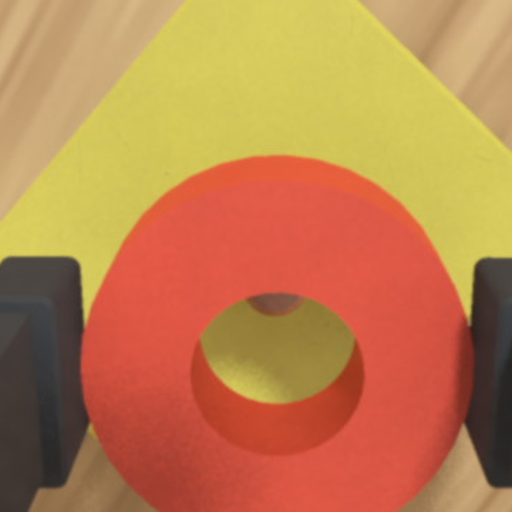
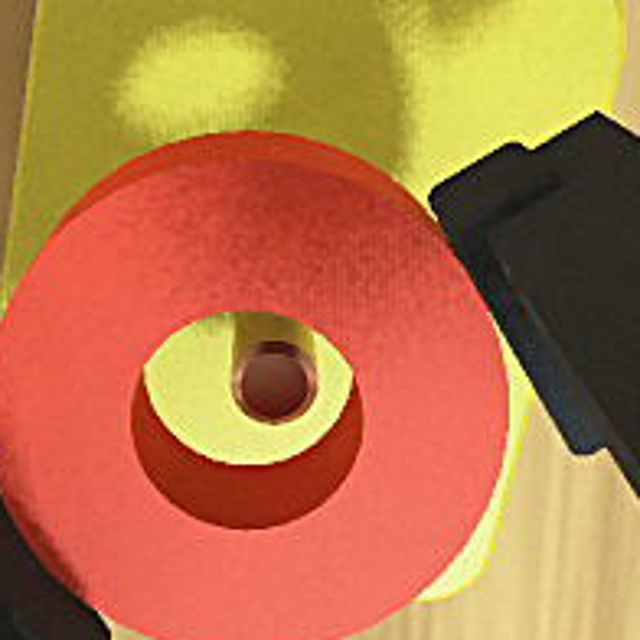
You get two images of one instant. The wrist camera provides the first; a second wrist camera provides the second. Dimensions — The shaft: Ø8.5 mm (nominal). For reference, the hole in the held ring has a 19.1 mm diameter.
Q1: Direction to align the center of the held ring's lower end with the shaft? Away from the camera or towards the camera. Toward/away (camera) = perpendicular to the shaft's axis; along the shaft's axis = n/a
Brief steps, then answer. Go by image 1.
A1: Image 1: leading end at (277, 331), shaft at (275, 286)
Image 2: leading end at (248, 367), shaft at (274, 386)
Let g be the gap along the axis, d the offset away from image 1's camera, and s the offset to the right in image 1
s ≈ 0.3 mm
In image 1 it looks 5.4 mm out along the axis: 0.27 g + 0.96 d = 5.4
In image 2 it looks -1.8 mm out along the axis: 0.3 g - 0.82 d + 0.48 s = -1.8
Solving: g = 5.0 mm, d = 4.2 mm
=> Towards
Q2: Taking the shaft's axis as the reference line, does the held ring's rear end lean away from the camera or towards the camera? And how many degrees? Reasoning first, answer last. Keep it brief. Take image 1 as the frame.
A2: If it were straight, the held ring would be seen about 18° from end-on
It's seen about 18° from end-on
Its rear end leans 18 - 18 = 0°
=> 0°
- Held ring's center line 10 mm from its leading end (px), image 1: (277, 358)
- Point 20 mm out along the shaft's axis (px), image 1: (275, 336)
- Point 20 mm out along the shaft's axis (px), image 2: (276, 458)
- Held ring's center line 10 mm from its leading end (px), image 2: (247, 401)
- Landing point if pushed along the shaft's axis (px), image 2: (249, 351)
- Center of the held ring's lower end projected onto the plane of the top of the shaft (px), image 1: (277, 318)
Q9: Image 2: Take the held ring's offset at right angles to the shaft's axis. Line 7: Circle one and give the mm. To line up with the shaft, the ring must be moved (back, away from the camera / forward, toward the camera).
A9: Back, away from the camera, 3.4 mm
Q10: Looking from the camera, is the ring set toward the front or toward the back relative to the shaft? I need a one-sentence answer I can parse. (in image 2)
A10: It is set toward the front.
